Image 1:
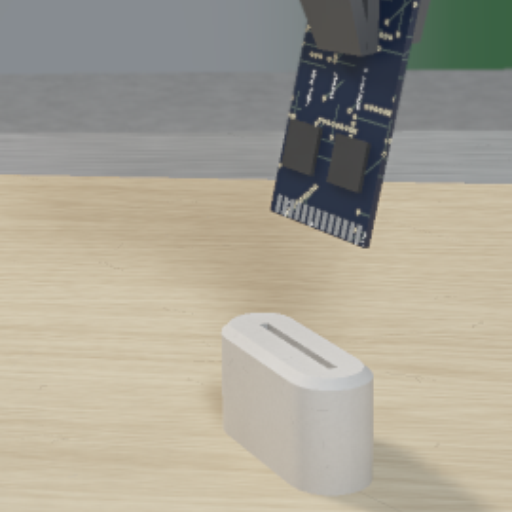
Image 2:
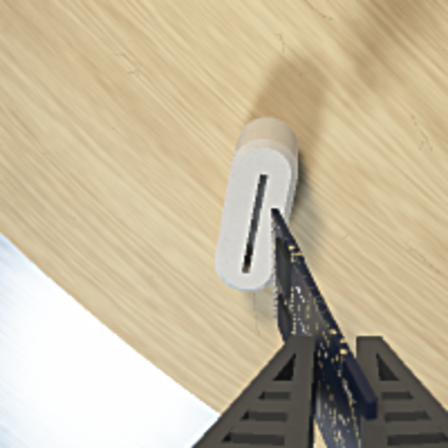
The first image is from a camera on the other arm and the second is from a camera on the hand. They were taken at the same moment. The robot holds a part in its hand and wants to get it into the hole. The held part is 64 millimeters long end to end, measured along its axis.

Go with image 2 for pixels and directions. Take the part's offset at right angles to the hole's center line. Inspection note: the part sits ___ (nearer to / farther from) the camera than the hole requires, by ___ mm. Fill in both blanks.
Nearer to, 1.2 mm
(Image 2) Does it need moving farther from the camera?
Yes.
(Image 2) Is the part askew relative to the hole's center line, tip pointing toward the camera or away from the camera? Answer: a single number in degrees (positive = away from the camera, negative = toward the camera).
-1
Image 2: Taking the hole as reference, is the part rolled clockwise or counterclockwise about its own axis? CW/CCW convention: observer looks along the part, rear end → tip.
Counterclockwise
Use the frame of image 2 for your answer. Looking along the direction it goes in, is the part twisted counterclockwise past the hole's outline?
Yes.
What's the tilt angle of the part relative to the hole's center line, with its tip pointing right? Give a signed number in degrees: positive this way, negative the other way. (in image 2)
-13
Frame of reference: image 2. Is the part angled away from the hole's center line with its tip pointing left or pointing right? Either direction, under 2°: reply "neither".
Left
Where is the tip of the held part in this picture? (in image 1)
(317, 229)
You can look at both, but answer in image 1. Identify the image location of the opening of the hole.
(296, 345)
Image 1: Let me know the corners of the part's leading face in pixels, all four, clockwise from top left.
(269, 211), (275, 211), (369, 248), (363, 248)
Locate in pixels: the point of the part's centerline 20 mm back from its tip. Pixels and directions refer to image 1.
(337, 130)
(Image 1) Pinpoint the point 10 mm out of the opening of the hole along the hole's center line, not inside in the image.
(296, 296)
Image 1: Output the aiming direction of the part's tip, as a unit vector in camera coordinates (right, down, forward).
[-0.18, 0.97, 0.13]
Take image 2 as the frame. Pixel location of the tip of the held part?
(275, 264)
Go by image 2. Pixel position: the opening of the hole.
(254, 225)
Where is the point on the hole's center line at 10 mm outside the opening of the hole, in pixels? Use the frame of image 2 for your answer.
(252, 242)
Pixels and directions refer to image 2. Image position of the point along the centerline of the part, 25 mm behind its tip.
(302, 326)
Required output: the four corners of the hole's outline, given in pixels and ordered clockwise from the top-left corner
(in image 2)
(259, 173), (267, 175), (249, 273), (241, 272)
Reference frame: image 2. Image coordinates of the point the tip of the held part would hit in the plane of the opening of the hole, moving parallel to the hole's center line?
(277, 223)
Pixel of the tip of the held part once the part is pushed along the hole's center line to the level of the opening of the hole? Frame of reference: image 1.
(317, 337)
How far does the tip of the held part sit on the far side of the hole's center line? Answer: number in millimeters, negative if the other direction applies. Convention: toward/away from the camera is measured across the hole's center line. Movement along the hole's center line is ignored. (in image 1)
+4.2
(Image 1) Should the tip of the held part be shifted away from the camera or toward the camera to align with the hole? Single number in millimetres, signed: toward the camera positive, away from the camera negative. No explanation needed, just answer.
+4.2
